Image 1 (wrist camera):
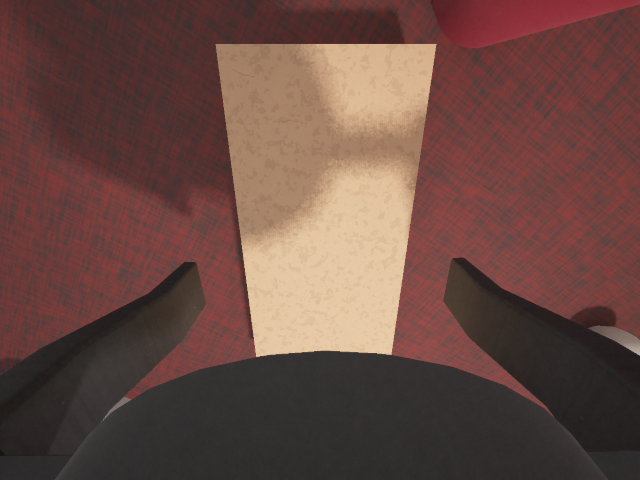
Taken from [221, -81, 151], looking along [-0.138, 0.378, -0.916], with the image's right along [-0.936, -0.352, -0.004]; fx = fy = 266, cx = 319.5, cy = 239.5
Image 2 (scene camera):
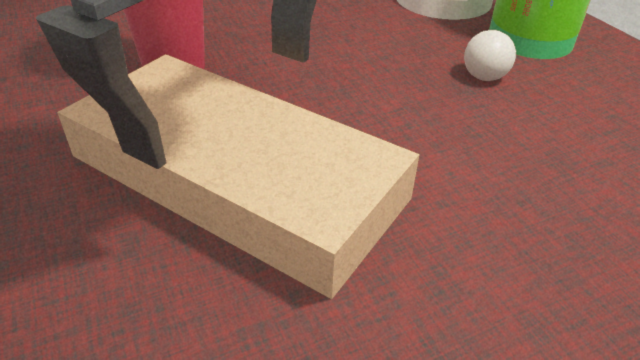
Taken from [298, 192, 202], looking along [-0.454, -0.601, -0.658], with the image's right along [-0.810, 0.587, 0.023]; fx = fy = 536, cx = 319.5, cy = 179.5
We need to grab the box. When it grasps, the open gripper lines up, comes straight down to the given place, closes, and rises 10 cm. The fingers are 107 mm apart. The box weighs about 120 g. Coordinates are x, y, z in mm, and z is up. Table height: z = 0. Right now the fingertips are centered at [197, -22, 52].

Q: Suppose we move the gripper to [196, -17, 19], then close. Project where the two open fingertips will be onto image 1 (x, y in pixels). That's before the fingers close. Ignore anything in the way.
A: [226, 260] and [418, 257]

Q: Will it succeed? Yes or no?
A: No
